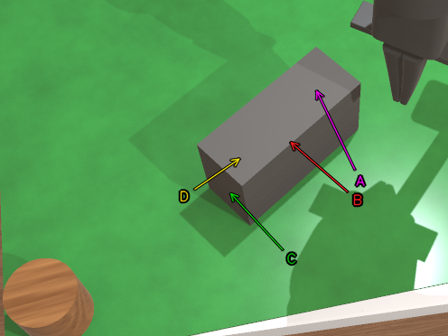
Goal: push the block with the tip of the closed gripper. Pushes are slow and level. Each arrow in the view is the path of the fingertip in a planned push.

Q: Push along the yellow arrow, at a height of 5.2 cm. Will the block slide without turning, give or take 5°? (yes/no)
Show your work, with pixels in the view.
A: The push goes from (194, 189) to (238, 159).
In the view, it goes mostly right.
The center of mass is at (283, 136). Projected to the push's height, it's at (282, 128).
The push's line passes through the center of mass.
Pushing right, through the center of mass, slides it with almost no turn.
Answer: yes
